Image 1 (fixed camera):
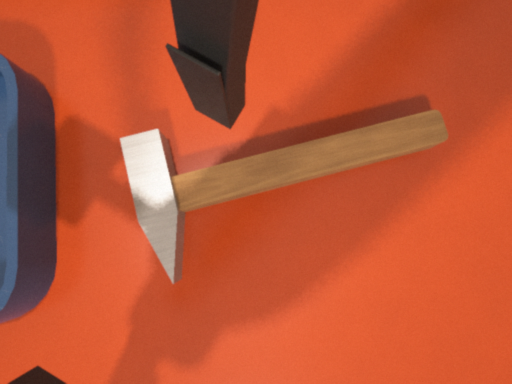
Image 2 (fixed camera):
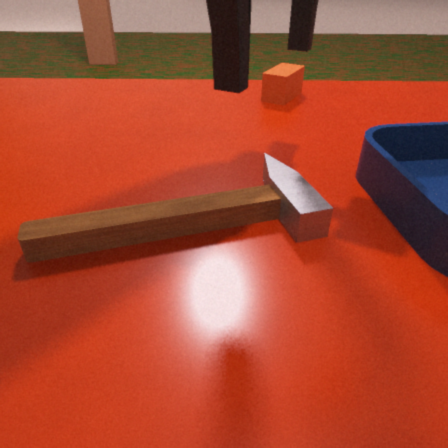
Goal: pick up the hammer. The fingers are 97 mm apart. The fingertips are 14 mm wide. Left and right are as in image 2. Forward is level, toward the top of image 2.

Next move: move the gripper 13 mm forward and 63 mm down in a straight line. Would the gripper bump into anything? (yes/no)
no
